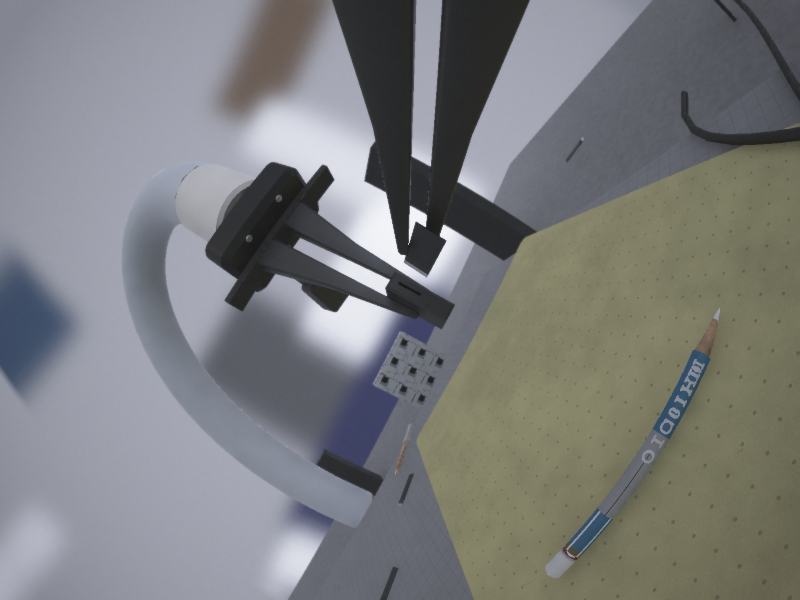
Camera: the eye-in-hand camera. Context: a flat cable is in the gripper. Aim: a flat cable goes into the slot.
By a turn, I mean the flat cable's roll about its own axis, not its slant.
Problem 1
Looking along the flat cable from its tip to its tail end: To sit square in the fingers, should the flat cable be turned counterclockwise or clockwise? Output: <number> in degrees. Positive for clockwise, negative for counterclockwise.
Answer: 27
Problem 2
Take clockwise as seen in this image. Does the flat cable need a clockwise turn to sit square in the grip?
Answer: no
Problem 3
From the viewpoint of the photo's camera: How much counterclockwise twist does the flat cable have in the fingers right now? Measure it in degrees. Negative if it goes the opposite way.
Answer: -27
